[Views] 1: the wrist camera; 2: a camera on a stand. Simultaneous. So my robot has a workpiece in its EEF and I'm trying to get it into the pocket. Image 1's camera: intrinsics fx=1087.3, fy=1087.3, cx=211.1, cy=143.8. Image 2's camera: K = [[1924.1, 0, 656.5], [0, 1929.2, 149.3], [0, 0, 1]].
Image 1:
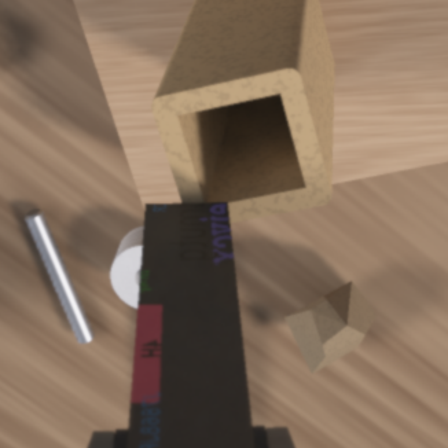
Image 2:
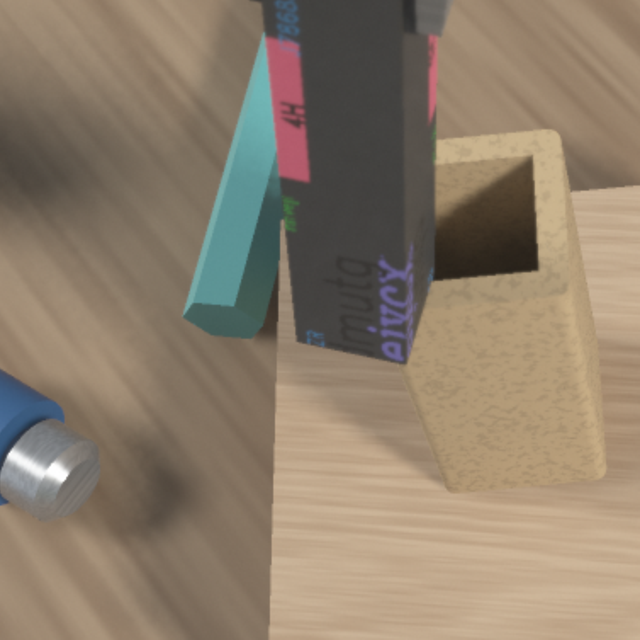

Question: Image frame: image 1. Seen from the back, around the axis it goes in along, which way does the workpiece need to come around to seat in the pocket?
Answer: Counterclockwise

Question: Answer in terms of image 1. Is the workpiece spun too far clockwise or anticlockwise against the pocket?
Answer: clockwise

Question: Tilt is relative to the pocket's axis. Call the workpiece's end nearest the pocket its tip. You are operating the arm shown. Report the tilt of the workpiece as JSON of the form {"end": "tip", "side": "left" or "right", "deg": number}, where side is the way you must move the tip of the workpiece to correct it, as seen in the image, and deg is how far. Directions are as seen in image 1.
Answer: {"end": "tip", "side": "right", "deg": 7}

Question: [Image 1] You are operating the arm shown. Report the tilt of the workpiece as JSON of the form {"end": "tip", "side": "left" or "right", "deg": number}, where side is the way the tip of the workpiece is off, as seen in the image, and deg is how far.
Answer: {"end": "tip", "side": "left", "deg": 7}

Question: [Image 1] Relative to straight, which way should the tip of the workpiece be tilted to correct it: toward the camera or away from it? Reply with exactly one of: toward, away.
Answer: toward

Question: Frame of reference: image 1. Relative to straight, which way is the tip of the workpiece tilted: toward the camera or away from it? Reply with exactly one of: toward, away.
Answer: away

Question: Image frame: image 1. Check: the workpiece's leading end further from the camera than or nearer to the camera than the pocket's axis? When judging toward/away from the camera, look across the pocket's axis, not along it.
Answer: Further

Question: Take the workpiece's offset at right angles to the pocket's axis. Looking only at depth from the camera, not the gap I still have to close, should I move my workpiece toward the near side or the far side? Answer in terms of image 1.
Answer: Toward the near side.
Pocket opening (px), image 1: (242, 151)
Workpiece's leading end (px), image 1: (187, 240)
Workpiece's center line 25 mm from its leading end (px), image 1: (188, 300)
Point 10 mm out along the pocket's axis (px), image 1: (237, 175)
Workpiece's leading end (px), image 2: (366, 306)
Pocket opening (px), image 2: (469, 218)
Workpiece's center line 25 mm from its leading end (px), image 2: (362, 210)
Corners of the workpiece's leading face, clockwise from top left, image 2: (328, 249), (434, 272), (406, 365), (296, 342)
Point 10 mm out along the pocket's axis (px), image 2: (459, 184)
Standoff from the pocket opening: 3.0 mm
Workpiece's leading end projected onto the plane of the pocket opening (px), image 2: (370, 316)
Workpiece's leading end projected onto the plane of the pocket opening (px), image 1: (189, 232)

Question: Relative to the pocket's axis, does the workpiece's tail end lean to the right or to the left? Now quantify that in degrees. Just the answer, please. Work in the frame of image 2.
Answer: 10° right

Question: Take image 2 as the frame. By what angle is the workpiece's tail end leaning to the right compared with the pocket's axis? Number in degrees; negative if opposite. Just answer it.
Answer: 10
